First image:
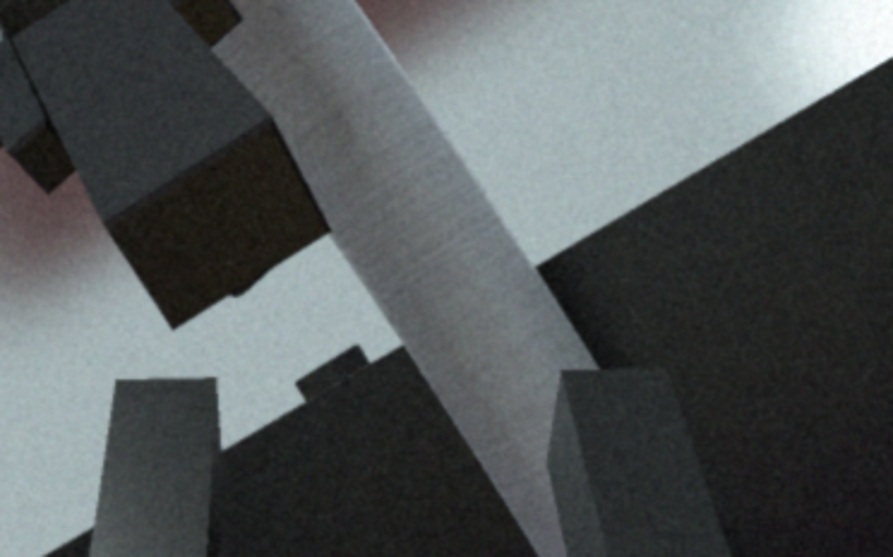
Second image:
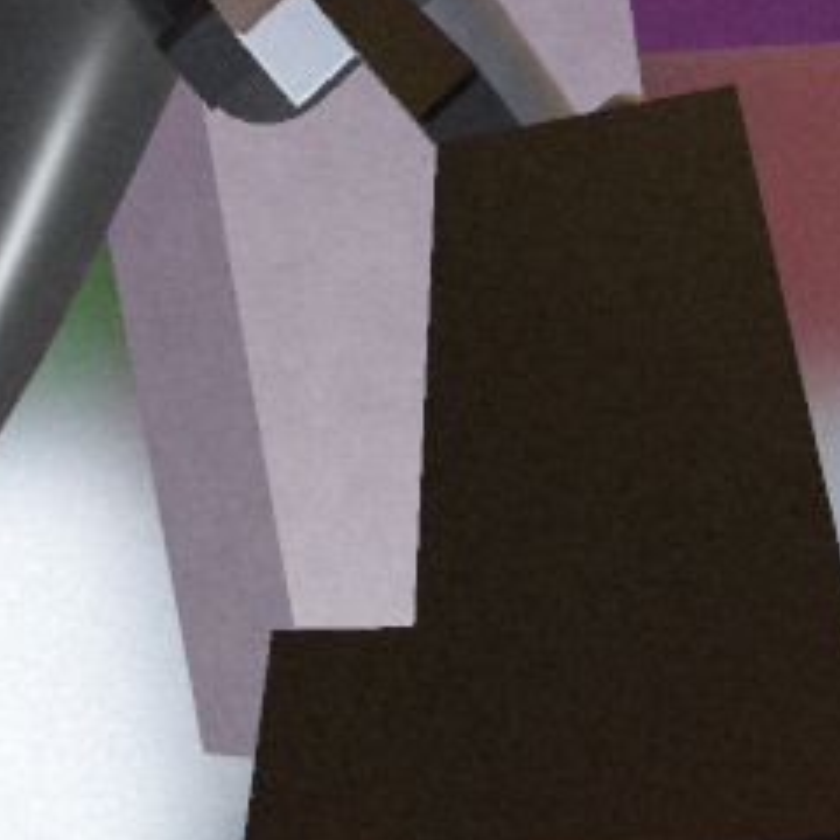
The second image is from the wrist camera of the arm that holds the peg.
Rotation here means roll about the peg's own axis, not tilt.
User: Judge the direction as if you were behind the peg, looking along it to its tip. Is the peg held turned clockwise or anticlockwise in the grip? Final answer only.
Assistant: anticlockwise

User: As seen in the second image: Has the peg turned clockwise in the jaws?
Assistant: no

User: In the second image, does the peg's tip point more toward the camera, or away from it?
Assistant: away

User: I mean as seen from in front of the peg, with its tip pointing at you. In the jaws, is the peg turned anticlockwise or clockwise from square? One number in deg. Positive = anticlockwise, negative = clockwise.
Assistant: -10

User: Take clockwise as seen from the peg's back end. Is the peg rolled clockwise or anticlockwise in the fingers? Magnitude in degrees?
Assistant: anticlockwise, 10°
